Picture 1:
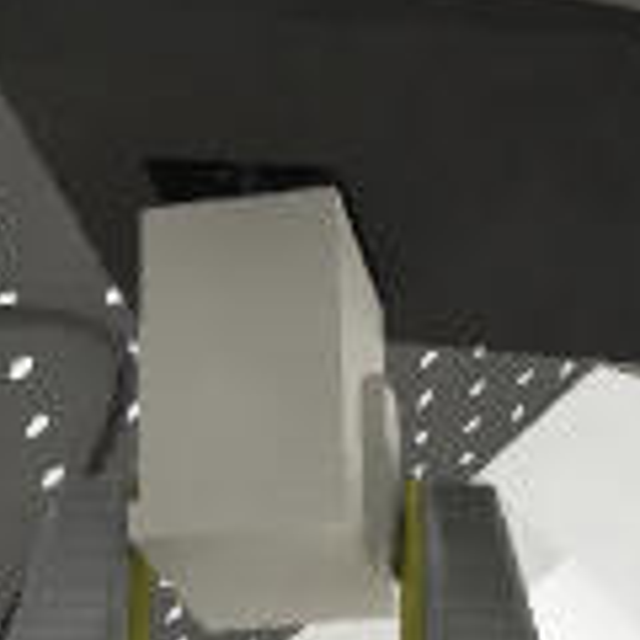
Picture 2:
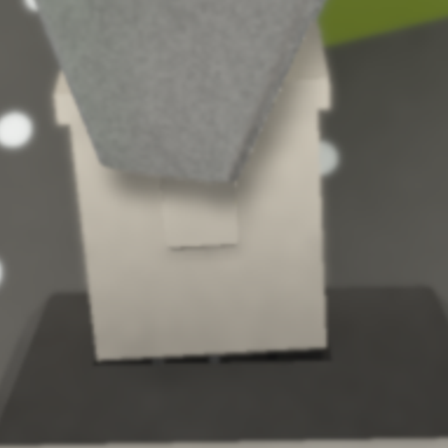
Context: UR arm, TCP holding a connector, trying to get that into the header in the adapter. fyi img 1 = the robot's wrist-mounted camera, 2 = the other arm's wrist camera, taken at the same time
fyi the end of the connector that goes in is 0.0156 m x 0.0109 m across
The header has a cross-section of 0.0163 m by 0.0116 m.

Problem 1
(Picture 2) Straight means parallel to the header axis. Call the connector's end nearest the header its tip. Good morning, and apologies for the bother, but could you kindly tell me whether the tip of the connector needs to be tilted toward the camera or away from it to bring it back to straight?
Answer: Toward
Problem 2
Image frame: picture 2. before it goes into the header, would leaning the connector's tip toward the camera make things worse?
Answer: no
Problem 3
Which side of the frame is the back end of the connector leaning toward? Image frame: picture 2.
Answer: Left
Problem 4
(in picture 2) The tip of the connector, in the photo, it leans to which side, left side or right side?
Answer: right
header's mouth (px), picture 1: [269, 235]
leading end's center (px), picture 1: [267, 258]
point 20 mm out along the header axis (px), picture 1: [198, 554]
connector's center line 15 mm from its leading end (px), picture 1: [271, 500]
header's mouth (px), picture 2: [213, 336]
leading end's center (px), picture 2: [211, 317]
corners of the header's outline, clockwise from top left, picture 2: [106, 313], [322, 310], [332, 361], [93, 365]
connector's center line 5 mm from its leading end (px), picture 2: [207, 255]
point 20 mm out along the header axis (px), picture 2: [207, 58]
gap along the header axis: 1.5 mm
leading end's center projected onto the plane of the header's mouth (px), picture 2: [212, 337]
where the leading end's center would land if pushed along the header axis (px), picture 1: [272, 236]
